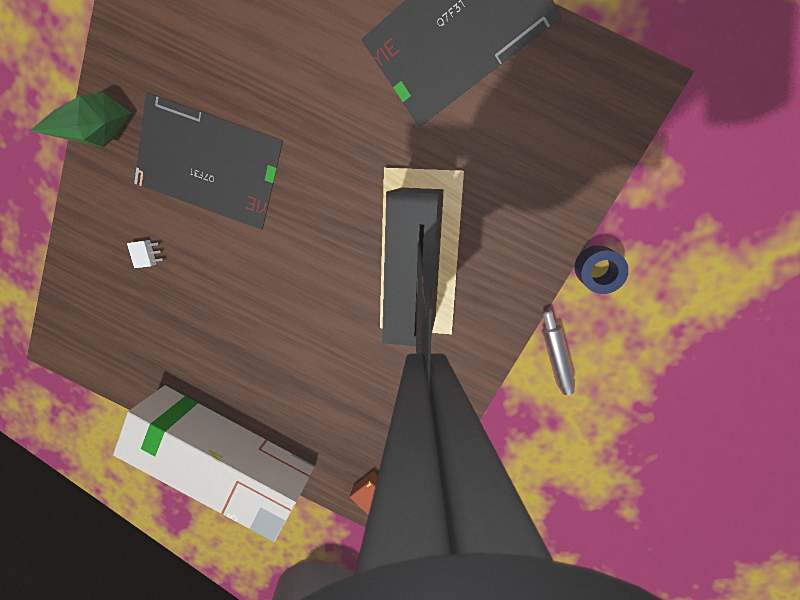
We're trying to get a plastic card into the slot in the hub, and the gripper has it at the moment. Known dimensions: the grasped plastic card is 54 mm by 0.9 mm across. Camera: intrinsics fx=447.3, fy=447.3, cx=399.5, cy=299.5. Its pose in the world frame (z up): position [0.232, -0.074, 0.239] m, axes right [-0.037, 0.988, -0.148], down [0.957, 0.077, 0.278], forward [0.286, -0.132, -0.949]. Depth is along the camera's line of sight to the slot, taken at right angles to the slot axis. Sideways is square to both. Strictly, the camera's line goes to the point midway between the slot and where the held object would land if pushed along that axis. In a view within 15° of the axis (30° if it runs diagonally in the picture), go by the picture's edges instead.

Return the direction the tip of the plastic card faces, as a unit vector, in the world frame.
[-0.05, -0.15, -0.99]
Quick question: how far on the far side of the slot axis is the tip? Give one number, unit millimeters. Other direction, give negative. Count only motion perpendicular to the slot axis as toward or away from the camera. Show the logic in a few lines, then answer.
Tip at (417, 298), slot at (419, 282)
Gap along the axis ≈ 1.7 mm
Pushed straight in, it lands at (418, 297)
Its miss has a component of 14.2 px away from the camera
Scale that way ≈ 2.0 px/mm
Offset = 14.2 / 2.0 = 7.1 mm
=> 7.1
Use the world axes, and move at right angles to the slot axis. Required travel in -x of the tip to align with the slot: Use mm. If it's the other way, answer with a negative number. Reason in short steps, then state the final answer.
Move right ≈ -2.4 mm, along [0.33, 0.94, 0.00]
Move away from the camera ≈ -7.1 mm, along [0.94, -0.33, 0.00]
x: -2.4 × 0.33 + -7.1 × 0.94 = -7.5 mm
=> 7.5
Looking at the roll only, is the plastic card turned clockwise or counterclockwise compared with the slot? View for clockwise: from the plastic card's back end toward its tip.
counterclockwise
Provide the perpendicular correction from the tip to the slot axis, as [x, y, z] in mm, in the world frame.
[-7.5, 0.1, 0.0]
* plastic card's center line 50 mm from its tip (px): (422, 342)
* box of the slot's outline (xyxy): [414, 226, 423, 334]
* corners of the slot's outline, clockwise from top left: (420, 226), (423, 226), (418, 334), (414, 334)
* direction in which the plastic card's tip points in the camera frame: [0.00, -0.34, 0.94]
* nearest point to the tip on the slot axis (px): (418, 283)
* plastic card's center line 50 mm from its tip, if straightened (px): (402, 335)
